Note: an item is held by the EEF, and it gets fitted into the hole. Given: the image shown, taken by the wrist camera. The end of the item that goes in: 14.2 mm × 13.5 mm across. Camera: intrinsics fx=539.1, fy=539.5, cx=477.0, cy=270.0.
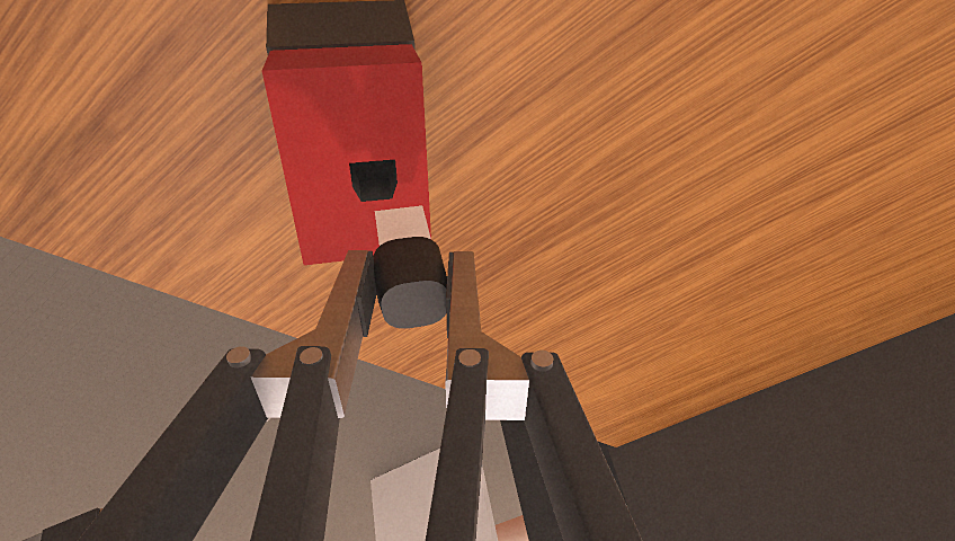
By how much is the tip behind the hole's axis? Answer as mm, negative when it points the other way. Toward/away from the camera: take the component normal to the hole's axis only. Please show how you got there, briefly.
Tip at x=400, y=226, hole at x=374, y=181
Gap along the axis ≈ 17.9 mm
Pushed straight in, it lands at x=395, y=200
Its miss has a component of 21.9 px away from the viewer
Scale that way ≈ 2.79 px/mm
Offset = 21.9 / 2.79 = 7.8 mm
=> 7.8
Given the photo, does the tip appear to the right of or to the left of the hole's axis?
Right
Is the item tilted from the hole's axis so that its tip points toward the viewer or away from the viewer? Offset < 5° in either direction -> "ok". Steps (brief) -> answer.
Tip at x=400, y=226
30 mm back along its center line: x=413, y=292
If it were straight, that would be at x=412, y=281
The difference has a component of 11.2 px away from the viewer
At about 3.08 px/mm, that's 11.2 / 3.08 = 3.6 mm
Its rear end leans asin(3.6 / 30) = 7° that way, so its tip points toward the viewer
=> Toward
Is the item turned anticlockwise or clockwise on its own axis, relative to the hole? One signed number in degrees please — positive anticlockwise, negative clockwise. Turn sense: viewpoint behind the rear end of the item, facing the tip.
1
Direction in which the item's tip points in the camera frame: [-0.22, -0.64, 0.73]
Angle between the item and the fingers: 13°
